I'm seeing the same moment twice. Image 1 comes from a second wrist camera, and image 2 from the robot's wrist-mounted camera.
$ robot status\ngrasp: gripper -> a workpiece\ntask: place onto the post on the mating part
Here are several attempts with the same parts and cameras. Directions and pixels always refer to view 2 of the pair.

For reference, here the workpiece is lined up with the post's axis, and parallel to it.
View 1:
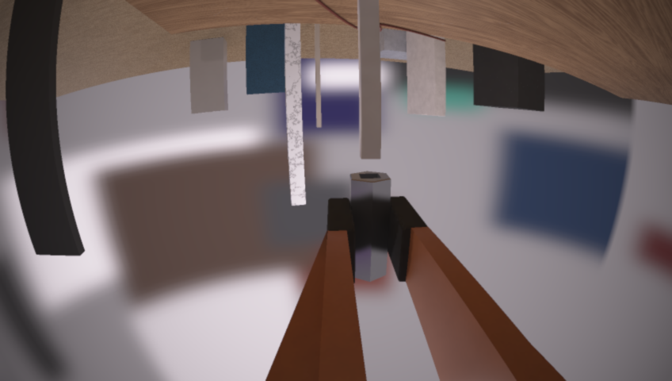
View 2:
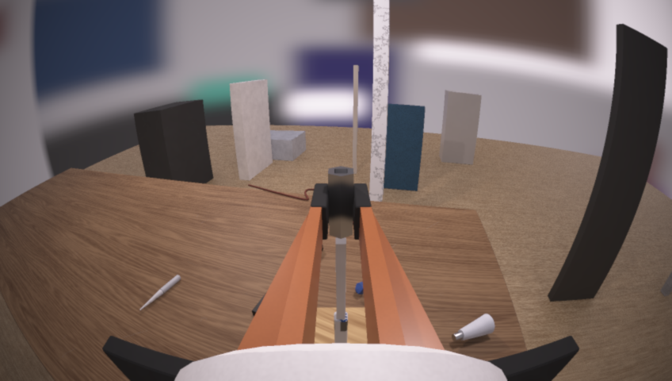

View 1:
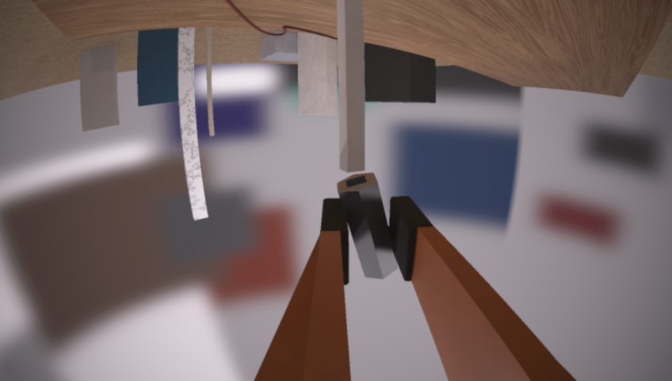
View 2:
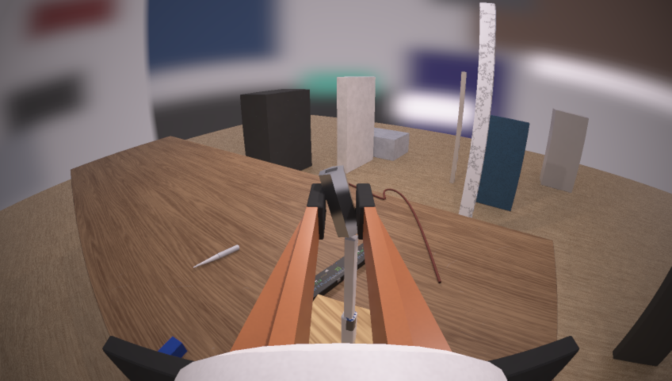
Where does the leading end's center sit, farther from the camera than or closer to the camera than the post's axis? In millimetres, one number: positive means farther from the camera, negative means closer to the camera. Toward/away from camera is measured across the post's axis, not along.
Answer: 0.0
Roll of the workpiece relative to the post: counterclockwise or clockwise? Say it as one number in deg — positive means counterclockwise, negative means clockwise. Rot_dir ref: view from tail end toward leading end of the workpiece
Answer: 22
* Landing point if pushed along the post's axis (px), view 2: (349, 237)
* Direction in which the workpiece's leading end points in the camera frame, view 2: [0.26, 0.92, 0.30]
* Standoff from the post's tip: 3.9 mm

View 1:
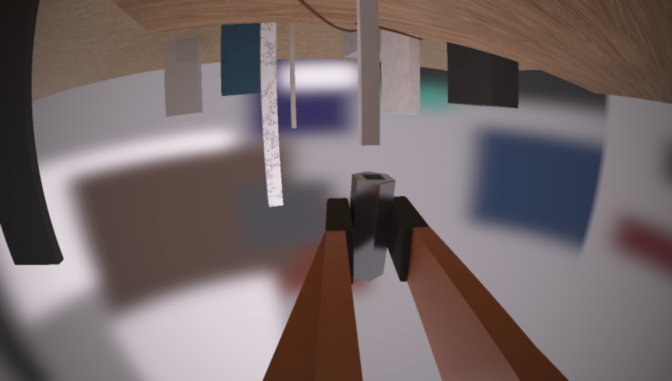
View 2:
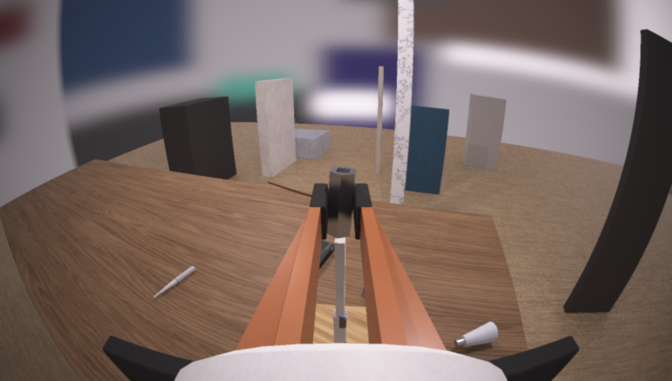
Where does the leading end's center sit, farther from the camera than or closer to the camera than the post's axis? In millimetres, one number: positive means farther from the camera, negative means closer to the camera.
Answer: -6.4
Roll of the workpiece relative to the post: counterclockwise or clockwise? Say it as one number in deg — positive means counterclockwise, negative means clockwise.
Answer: -3
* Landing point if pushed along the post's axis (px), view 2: (338, 246)
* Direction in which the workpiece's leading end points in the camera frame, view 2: [-0.07, 0.93, 0.37]
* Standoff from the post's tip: 10.2 mm

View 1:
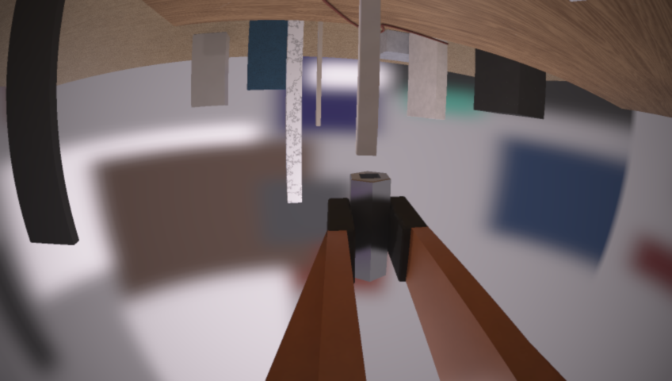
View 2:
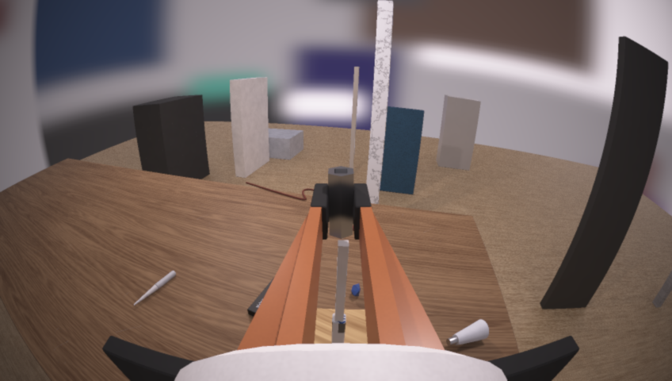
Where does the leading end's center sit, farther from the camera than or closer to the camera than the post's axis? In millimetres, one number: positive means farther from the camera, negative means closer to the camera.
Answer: 0.5
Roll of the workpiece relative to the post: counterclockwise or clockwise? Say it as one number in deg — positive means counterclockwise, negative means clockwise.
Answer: 1
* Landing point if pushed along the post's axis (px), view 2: (340, 242)
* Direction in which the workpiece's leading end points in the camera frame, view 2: [0.00, 0.92, 0.40]
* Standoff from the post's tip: 7.5 mm

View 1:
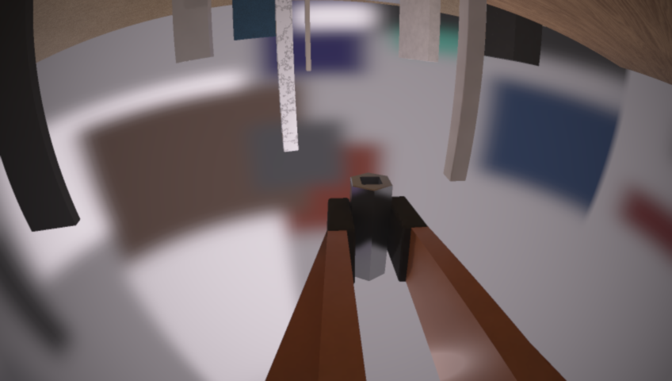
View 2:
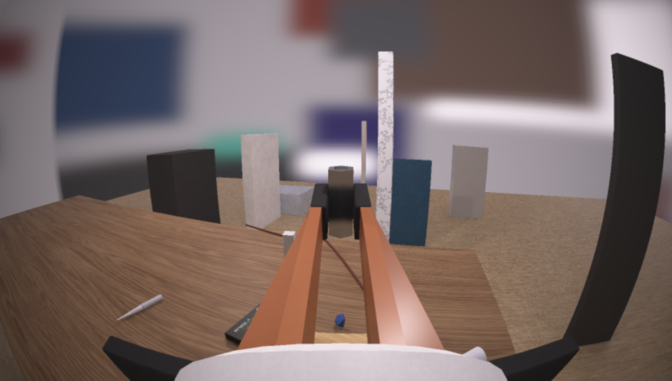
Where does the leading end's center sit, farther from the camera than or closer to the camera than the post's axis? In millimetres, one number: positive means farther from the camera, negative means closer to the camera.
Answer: -3.2
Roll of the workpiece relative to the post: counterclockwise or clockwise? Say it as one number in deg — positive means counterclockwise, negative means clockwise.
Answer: 2
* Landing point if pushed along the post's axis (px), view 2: (340, 234)
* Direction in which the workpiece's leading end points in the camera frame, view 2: [0.00, 0.96, 0.28]
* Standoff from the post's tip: 0.7 mm

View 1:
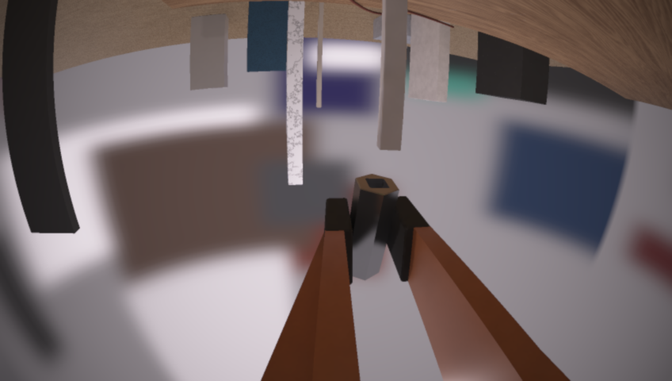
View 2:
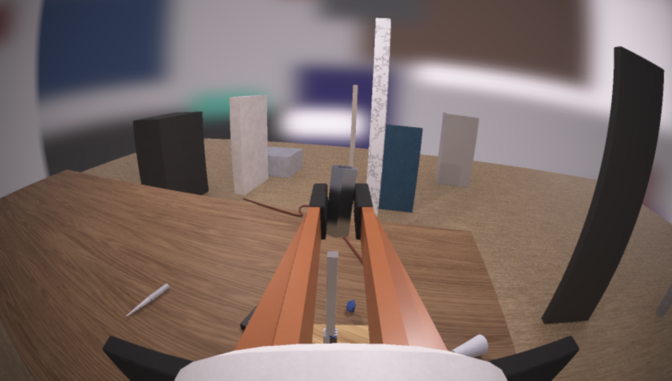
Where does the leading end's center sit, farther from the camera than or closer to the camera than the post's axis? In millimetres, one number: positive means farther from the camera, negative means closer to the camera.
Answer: 3.1
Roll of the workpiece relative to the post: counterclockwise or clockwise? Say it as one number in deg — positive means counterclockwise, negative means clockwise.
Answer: -8
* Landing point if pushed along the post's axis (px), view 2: (336, 251)
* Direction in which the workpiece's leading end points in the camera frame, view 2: [-0.11, 0.97, 0.21]
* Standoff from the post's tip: 12.4 mm
